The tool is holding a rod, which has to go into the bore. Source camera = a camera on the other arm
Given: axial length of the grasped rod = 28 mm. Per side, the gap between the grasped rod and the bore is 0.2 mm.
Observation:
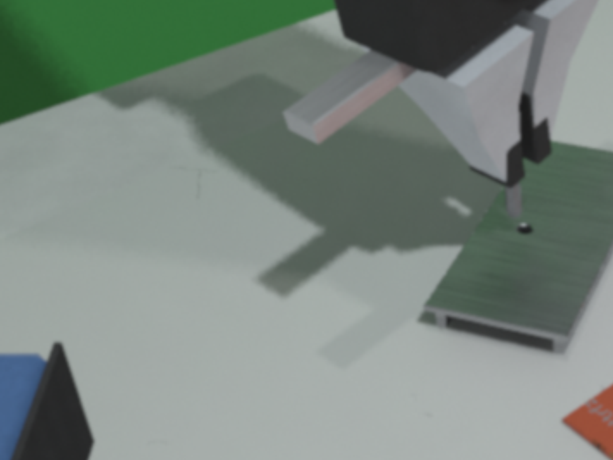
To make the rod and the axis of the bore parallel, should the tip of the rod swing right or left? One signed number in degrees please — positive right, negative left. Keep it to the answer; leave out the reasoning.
-3
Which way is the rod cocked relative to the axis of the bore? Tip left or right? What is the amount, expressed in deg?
3 degrees right
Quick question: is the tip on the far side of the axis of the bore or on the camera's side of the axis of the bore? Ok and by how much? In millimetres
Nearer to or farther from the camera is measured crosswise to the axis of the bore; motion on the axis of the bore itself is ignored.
3.4 mm to the camera's side
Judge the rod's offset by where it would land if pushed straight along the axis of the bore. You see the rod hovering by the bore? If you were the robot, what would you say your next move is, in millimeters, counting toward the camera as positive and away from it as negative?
-3.4 mm
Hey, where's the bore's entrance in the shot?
[525, 228]
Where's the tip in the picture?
[514, 216]
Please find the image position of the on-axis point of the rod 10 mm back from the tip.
[512, 189]
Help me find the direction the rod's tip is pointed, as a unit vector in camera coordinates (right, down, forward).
[0.03, 0.78, 0.62]
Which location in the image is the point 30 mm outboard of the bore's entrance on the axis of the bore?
[523, 145]
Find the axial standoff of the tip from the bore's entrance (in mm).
7.3
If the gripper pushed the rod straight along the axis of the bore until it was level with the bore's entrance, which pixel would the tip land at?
[515, 235]
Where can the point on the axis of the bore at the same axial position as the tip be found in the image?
[524, 209]
